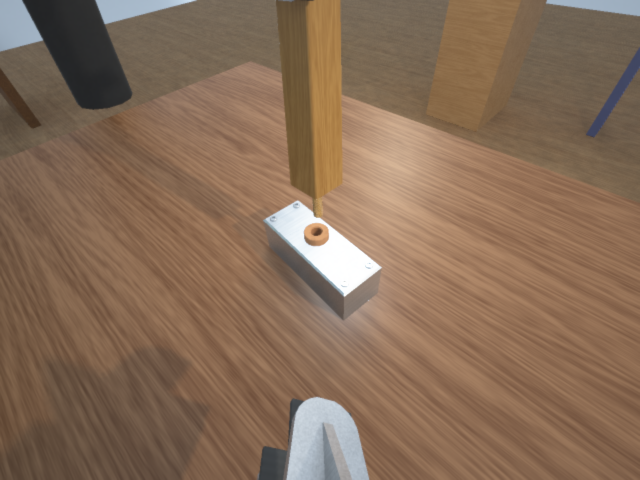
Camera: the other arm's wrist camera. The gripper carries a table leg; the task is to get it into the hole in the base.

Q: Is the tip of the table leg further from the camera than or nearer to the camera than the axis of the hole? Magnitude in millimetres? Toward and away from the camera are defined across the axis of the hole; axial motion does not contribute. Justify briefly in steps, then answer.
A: Tip at (318, 215), hole at (316, 231)
Gap along the axis ≈ 11.6 mm
Pushed straight in, it lands at (318, 228)
Its miss has a component of 2.9 px further from the camera
Scale that way ≈ 1.12 px/mm
Offset = 2.9 / 1.12 = 2.6 mm
=> 2.6 mm further
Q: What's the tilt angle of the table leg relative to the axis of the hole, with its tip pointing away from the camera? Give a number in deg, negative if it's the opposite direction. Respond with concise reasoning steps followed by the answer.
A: If it were straight, the table leg would be seen about 46° from end-on
It's seen about 50° from end-on
Its rear end leans 50 - 46 = 4° further from the camera, so its tip points nearer to the camera
=> -4
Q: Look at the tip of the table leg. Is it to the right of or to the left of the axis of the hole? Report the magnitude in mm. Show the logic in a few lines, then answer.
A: Tip at (318, 215), hole at (316, 231)
Gap along the axis ≈ 11.6 mm
Pushed straight in, it lands at (318, 228)
Its miss has a component of 2.7 px to the right
Scale that way ≈ 1.55 px/mm
Offset = 2.7 / 1.55 = 1.7 mm
=> 1.7 mm right
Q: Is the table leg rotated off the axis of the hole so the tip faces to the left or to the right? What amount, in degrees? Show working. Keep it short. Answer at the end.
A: Tip at (318, 215)
50 mm back along its center line: (314, 140)
If it were straight, that would be at (313, 143)
The difference has a component of 1.4 px to the right
At about 1.96 px/mm, that's 1.4 / 1.96 = 0.7 mm
Its rear end leans asin(0.7 / 50) = 1° that way, so its tip points to the left
=> 1° left
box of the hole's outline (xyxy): [310, 227, 322, 235]
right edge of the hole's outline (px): (322, 230)
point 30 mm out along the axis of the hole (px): (313, 195)
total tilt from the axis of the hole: 3°
